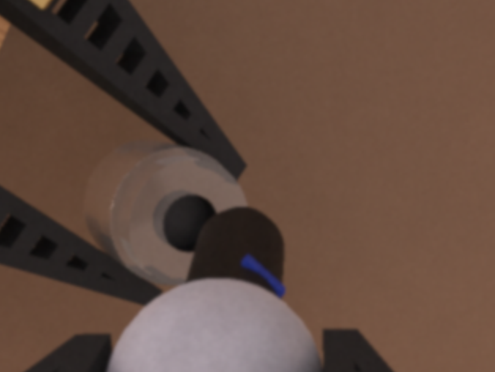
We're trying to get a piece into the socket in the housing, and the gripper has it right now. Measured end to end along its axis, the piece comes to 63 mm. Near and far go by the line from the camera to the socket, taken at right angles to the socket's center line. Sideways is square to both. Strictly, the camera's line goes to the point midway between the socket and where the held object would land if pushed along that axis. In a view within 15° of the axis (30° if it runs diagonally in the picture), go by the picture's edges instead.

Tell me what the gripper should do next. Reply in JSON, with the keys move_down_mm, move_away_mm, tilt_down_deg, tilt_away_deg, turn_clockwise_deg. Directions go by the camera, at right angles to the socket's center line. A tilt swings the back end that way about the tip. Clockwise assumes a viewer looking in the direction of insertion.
{"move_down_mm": 1.9, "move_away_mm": 1.1, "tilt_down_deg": -22, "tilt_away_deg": 22, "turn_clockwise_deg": 0}
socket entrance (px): [190, 223]
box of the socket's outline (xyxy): [162, 194, 218, 252]
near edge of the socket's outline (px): [165, 212]
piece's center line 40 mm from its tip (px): [223, 349]
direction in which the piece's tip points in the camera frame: [-0.01, -0.39, 0.92]
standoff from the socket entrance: 23.8 mm
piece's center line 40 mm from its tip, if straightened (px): [370, 291]
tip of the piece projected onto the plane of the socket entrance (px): [190, 212]
